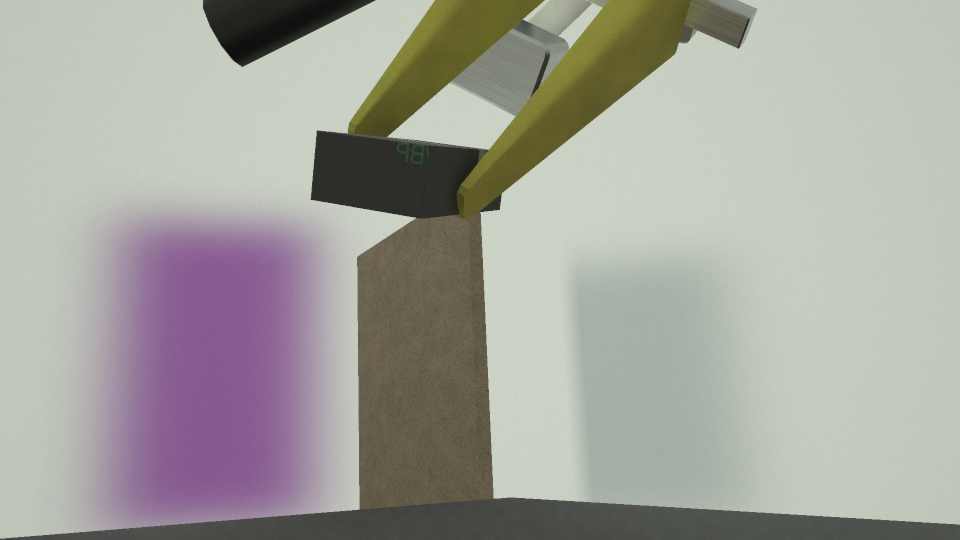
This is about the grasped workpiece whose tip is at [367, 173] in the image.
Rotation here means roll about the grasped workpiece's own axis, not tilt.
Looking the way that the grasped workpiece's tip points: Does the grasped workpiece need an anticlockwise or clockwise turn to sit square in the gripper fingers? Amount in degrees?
anticlockwise, 19°

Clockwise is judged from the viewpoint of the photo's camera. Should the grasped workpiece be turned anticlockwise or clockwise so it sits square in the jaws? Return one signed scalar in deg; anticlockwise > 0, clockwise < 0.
-19

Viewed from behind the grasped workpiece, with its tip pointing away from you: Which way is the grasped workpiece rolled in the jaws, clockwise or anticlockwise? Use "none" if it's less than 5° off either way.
clockwise
